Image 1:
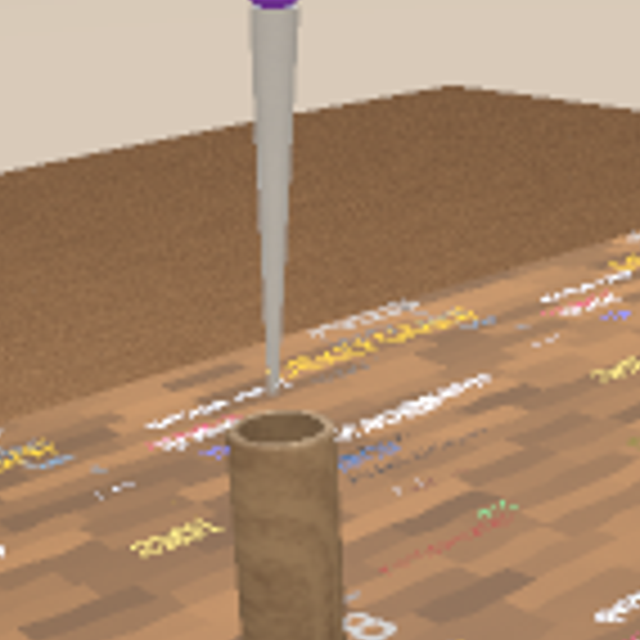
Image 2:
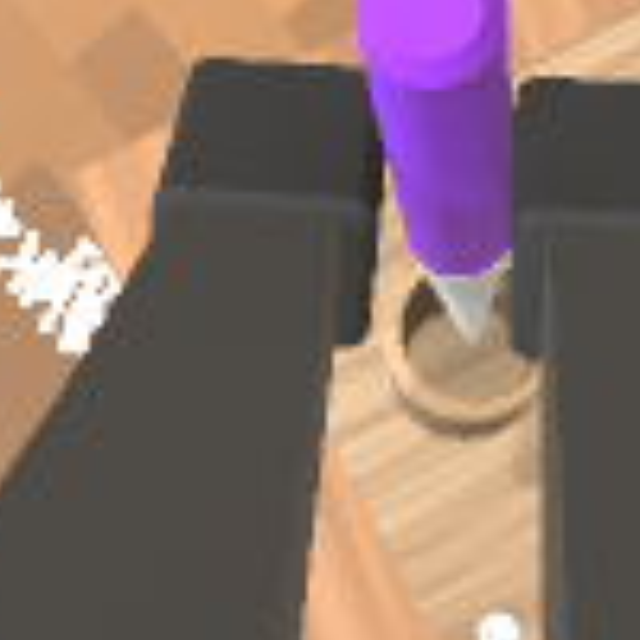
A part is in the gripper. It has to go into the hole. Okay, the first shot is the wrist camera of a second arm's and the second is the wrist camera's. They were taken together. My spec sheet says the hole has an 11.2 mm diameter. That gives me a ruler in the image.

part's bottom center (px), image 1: x=273, y=392
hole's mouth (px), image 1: x=280, y=427
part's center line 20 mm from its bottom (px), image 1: x=273, y=237
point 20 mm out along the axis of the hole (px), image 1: x=271, y=276
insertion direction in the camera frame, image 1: [0.05, 0.93, 0.37]
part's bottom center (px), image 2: x=473, y=334
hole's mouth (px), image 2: x=472, y=330
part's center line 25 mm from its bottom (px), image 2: x=467, y=287
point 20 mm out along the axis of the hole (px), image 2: x=477, y=311
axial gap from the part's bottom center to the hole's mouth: 4.8 mm
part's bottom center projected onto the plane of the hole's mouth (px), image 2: x=472, y=339
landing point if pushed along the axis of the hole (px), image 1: x=275, y=428
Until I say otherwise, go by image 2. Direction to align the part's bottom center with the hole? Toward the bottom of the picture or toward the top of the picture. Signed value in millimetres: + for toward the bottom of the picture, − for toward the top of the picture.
-0.7
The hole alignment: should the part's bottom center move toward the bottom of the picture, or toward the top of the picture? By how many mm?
0.7 mm up
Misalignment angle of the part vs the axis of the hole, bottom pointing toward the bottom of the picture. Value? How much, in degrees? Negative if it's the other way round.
3
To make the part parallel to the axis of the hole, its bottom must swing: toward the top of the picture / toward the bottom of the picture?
up
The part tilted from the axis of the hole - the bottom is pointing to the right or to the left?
right
